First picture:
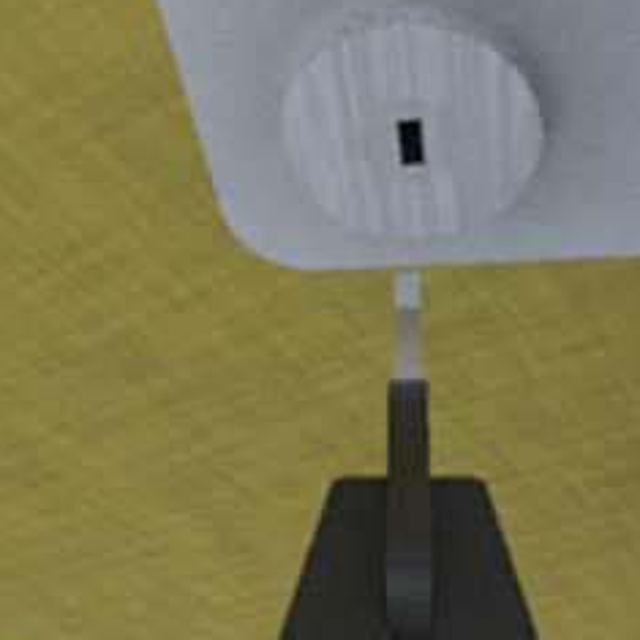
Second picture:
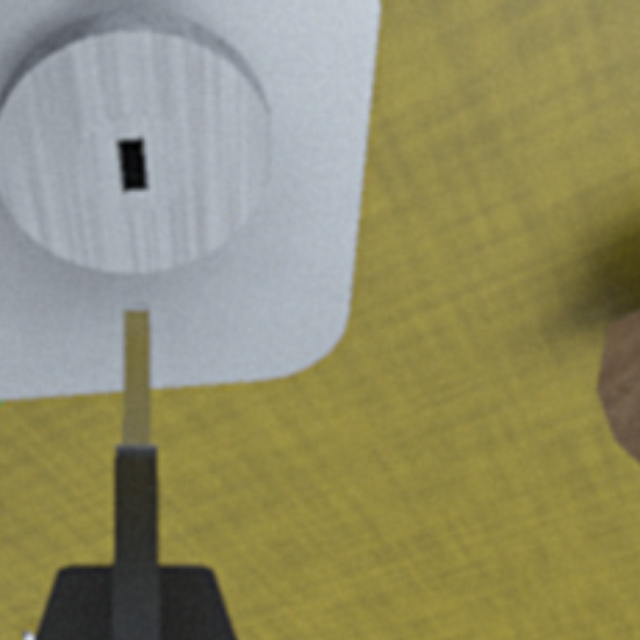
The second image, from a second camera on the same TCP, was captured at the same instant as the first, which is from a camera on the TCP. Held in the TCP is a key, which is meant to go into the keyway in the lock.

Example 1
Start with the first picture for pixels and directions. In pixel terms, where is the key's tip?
(407, 278)

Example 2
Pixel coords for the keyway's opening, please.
(411, 142)

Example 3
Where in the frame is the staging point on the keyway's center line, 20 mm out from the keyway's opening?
(406, 276)

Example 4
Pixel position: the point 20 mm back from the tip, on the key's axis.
(407, 427)

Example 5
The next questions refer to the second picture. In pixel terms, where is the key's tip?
(136, 307)

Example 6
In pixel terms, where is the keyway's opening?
(133, 165)

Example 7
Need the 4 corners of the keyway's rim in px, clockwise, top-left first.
(116, 139), (144, 136), (149, 189), (122, 192)

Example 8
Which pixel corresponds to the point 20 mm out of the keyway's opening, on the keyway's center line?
(137, 304)

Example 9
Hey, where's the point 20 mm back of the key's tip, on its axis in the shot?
(136, 483)

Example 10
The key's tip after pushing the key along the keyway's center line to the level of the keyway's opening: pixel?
(132, 165)

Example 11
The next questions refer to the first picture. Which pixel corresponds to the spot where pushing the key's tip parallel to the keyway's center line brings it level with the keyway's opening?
(411, 141)

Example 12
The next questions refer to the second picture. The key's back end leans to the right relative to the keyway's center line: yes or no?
no

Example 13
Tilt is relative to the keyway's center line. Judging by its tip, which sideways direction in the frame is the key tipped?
Right

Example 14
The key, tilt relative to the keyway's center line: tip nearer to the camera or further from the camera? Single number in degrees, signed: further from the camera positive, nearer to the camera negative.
-4

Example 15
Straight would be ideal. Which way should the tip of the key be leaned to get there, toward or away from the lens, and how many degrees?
Away from the lens, 4°

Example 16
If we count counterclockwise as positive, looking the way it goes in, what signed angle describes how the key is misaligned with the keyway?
-5°
